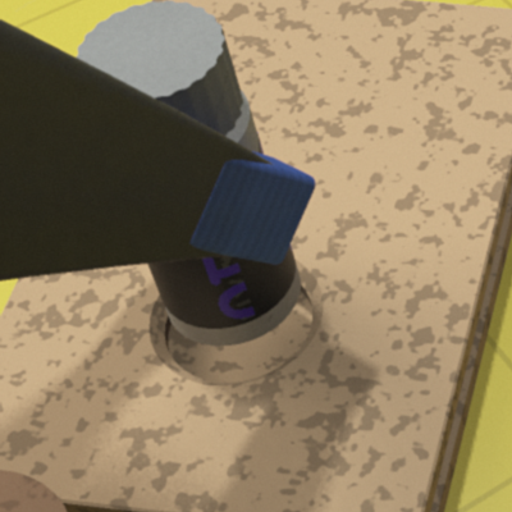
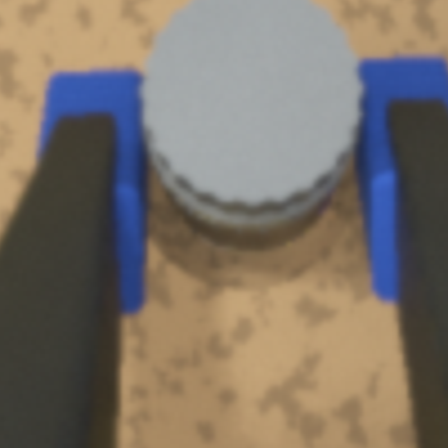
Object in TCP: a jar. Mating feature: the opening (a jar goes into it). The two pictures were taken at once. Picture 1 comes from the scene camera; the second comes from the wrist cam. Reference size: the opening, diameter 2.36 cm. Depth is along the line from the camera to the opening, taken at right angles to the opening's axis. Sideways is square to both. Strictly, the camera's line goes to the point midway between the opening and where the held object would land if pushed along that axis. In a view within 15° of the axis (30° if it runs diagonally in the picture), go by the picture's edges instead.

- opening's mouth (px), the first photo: [236, 314]
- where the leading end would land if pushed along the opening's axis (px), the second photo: [248, 163]
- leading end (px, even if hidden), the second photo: [249, 160]
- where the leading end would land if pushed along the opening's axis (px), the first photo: [240, 313]

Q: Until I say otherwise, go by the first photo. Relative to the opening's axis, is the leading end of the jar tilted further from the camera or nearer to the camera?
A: nearer
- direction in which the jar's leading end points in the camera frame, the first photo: [0.03, 0.67, 0.74]
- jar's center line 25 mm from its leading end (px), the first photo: [200, 194]
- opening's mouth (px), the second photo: [245, 168]
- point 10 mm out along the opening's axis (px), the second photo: [248, 158]

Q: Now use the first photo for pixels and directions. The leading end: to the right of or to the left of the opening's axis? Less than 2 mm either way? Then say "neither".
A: neither

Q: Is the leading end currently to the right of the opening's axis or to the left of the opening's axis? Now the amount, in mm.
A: right, 0.7 mm
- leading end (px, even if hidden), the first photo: [236, 300]

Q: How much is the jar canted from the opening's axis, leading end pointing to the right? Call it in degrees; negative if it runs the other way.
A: 1
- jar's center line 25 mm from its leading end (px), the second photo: [250, 132]
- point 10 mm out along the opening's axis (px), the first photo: [224, 275]

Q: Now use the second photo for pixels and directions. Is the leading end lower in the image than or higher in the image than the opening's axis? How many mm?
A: higher, 0.5 mm

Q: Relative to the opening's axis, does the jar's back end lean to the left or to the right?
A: left

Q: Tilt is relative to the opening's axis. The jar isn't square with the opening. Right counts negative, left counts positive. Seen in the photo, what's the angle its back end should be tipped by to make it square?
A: -2°
